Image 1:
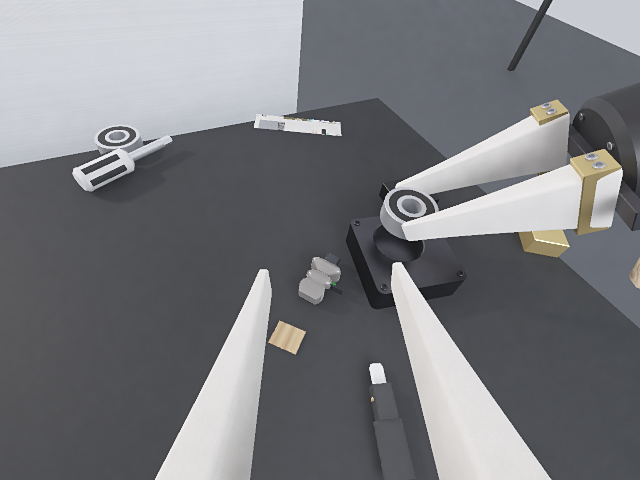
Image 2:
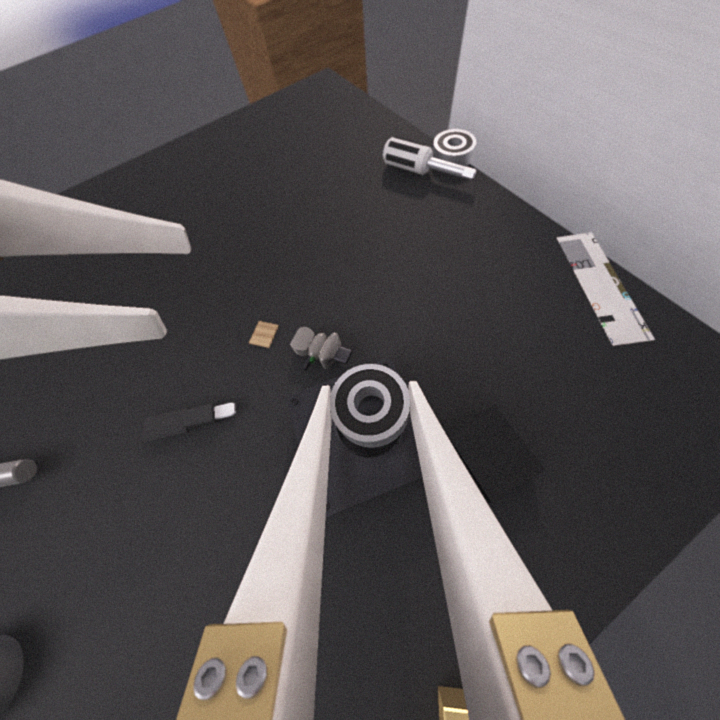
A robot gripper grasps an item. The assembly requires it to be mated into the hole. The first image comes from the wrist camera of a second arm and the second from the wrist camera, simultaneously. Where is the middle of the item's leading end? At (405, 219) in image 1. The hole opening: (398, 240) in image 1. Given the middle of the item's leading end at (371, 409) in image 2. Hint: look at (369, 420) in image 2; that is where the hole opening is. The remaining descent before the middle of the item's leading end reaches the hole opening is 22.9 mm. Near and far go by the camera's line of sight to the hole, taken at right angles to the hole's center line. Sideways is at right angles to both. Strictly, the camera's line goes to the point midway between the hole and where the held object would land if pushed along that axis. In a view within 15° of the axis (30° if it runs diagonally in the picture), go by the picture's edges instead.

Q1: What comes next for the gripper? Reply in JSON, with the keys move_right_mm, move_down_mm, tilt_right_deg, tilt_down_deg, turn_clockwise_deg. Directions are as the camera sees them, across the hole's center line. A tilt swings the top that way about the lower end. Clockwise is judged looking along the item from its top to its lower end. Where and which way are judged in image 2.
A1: {"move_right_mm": -2.8, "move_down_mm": 1.2, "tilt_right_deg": 2, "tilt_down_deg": 1, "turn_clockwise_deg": 0}

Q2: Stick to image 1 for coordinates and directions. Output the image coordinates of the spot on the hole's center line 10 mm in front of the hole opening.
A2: (402, 232)

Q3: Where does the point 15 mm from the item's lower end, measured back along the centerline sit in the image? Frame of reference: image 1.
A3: (411, 206)

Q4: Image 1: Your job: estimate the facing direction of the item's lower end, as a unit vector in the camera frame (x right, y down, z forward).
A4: [-0.09, 0.60, 0.79]

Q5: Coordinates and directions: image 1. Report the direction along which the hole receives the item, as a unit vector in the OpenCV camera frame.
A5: [-0.11, 0.63, 0.77]

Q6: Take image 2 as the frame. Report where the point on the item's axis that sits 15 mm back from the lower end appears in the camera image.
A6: (369, 400)

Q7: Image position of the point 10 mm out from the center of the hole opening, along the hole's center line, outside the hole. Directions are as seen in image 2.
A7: (368, 416)

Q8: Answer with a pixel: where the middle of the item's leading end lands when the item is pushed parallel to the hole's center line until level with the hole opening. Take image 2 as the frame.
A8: (373, 418)

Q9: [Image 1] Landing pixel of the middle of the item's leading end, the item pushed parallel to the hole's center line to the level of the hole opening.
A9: (397, 237)
